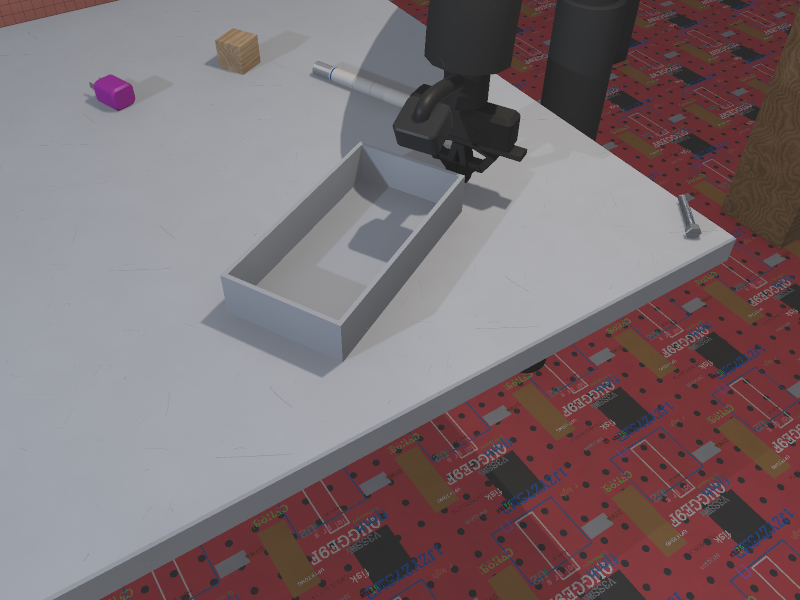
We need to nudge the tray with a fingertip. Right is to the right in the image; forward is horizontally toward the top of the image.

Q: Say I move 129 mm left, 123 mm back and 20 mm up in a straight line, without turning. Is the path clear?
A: No.
